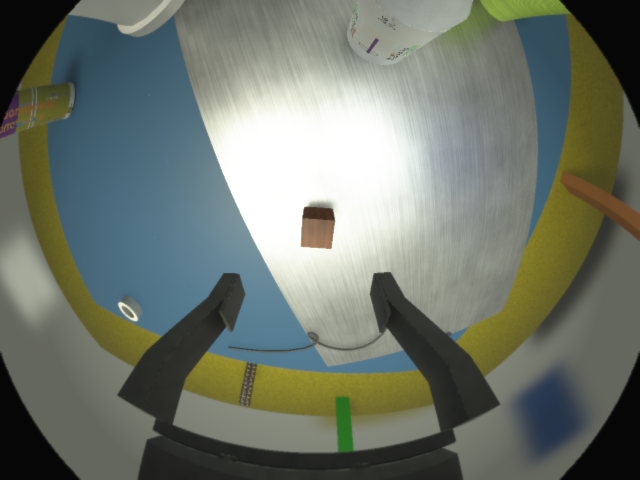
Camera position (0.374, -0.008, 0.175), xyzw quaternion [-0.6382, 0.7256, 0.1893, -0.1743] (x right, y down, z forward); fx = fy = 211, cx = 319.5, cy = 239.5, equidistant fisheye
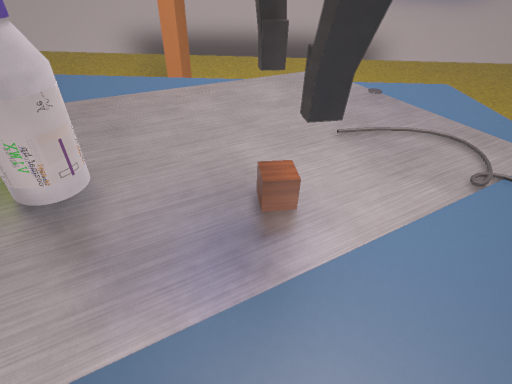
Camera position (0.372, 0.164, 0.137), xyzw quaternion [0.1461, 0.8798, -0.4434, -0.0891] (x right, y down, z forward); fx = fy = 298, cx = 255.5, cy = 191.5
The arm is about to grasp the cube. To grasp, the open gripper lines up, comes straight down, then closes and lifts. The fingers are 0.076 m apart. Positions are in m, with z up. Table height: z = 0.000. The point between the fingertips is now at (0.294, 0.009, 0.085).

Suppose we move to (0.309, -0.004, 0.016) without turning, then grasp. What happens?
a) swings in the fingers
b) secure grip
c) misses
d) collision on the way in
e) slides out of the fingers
b

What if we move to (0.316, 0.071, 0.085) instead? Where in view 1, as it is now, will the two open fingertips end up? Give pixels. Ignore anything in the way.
(155, 262) and (257, 265)

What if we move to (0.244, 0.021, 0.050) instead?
(260, 300) and (347, 300)

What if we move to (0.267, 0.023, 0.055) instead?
(249, 285) and (345, 285)

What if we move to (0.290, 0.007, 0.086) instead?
(248, 289) and (375, 288)
